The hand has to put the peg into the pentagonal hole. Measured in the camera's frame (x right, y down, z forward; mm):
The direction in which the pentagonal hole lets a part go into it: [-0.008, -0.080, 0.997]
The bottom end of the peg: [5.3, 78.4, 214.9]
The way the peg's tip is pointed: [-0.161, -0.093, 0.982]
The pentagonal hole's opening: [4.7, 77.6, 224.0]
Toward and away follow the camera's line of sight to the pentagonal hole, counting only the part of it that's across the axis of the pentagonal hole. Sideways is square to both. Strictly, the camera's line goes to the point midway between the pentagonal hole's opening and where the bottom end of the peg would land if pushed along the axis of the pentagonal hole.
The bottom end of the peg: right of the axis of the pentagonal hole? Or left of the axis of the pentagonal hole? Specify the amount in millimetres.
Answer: 0.6 mm right
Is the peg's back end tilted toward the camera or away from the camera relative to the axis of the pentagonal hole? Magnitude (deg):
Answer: 1 degree away
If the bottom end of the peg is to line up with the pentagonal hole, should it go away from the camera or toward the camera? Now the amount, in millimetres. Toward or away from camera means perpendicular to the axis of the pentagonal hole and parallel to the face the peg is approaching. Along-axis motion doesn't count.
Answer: 0.1 mm toward
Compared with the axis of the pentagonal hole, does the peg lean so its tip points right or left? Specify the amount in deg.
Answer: 9 degrees left
